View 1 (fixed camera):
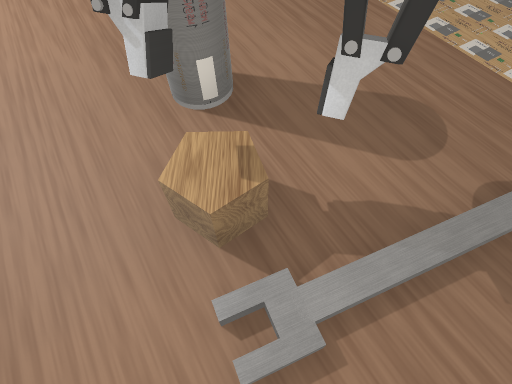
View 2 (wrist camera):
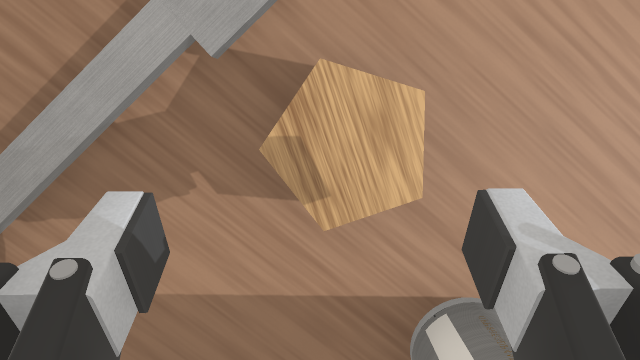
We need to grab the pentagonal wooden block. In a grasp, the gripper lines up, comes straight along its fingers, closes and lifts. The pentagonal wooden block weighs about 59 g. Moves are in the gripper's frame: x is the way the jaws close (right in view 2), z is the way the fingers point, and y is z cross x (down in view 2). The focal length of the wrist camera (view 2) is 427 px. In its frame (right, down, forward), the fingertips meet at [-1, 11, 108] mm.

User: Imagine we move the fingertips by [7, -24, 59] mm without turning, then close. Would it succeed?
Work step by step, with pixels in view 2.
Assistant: Open fingertips: [218, 48] and [451, 47]
Their height above the table: 41 mm
Way in: clear.
The fingers overlap it by 5 mm from their tips.
They meet a corner or a slope.
That's too steep for friction to hold.
Answer: No.

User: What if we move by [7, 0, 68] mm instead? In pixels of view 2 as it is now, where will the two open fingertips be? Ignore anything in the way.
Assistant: [232, 103] and [434, 101]

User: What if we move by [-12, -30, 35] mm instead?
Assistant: [132, 54] and [411, 53]

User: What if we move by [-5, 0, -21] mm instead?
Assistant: [110, 289] and [473, 285]

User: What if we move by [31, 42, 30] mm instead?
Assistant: [295, 253] and [504, 251]

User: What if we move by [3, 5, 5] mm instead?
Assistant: [184, 223] and [470, 220]

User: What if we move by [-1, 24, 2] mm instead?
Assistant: [177, 280] and [445, 278]

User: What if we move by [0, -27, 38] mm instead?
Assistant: [180, 64] and [448, 62]

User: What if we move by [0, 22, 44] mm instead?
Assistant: [210, 187] and [420, 186]
